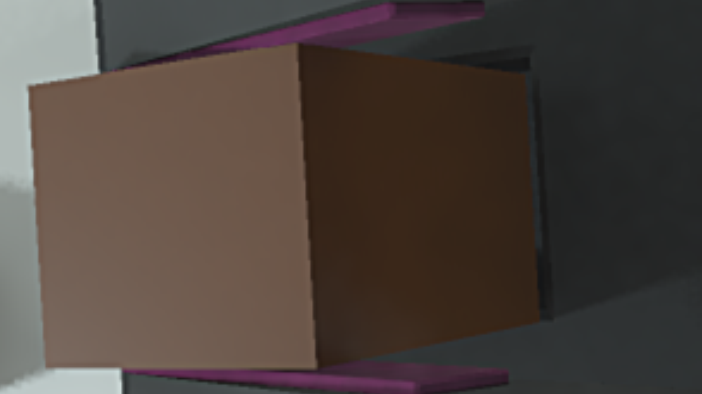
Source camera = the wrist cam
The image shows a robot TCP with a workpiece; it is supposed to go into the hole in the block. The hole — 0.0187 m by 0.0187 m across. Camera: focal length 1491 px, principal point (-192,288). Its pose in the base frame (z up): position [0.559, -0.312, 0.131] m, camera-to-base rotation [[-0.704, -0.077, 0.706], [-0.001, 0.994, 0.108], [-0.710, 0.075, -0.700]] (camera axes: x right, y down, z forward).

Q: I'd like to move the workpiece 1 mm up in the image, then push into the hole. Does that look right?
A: Yes. It's already straight, so go ahead.
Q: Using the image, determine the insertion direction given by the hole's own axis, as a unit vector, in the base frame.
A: [0.00, 0.00, -1.00]
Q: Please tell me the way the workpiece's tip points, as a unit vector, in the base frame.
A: [0.03, 0.02, -1.00]
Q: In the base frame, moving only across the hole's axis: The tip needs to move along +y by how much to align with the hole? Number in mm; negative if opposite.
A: -1
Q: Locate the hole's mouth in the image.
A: (408,193)
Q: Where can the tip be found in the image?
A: (408,207)
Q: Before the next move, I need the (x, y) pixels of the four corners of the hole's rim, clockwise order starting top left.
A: (288,89), (525,56), (542,310), (304,316)
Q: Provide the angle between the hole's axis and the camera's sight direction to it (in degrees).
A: 23.5°
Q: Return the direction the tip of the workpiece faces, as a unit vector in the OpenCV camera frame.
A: [0.69, -0.05, 0.72]
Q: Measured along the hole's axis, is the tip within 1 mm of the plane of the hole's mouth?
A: yes
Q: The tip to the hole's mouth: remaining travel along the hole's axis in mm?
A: 1 mm
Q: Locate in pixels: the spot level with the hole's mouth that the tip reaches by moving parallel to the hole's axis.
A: (411,207)
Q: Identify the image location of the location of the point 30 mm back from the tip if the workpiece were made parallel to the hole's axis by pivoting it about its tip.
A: (206,225)
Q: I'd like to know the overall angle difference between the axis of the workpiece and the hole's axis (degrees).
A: 1.9°
